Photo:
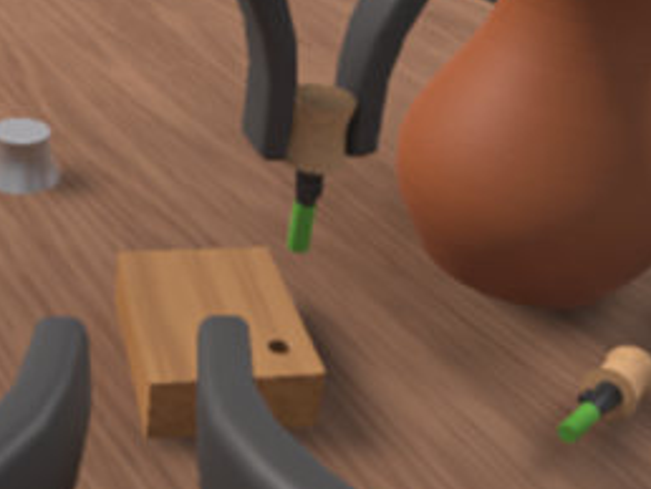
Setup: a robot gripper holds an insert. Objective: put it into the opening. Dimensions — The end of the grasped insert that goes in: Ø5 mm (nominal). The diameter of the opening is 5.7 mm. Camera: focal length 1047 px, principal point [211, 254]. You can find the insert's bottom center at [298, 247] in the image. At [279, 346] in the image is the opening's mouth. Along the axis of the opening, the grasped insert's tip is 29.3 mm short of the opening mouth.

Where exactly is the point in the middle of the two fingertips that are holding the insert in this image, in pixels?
[307, 148]
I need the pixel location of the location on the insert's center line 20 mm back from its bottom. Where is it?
[310, 169]
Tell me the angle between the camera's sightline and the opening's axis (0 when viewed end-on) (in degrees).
53.9
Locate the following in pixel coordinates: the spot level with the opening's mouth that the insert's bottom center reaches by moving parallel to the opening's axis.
[282, 350]
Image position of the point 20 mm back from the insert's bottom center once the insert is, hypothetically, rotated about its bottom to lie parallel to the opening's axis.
[310, 169]
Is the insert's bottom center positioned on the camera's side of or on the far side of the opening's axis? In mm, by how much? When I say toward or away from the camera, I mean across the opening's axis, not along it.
1 mm to the camera's side
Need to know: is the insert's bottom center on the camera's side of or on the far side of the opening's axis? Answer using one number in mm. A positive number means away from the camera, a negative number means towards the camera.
-1
